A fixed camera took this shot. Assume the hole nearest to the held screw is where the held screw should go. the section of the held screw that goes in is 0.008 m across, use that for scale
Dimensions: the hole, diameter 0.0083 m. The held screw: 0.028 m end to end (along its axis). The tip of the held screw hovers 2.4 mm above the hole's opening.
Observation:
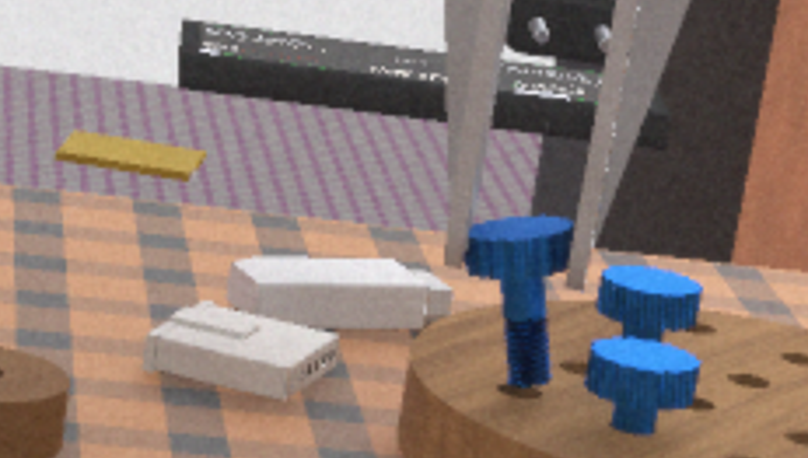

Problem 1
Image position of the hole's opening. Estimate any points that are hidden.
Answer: (519, 391)
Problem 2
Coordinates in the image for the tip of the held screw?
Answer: (529, 381)
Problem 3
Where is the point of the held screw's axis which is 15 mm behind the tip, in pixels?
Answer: (523, 299)
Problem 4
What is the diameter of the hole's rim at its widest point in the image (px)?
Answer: 47 px
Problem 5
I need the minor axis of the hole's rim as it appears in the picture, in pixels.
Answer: 13 px
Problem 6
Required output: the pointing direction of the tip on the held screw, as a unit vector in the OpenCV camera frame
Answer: [0.09, 0.95, 0.29]
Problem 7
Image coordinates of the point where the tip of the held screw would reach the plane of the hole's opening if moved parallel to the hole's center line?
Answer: (527, 394)
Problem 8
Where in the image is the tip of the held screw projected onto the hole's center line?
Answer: (521, 378)
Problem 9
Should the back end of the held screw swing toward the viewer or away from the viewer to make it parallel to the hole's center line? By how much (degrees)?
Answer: Toward, 1°
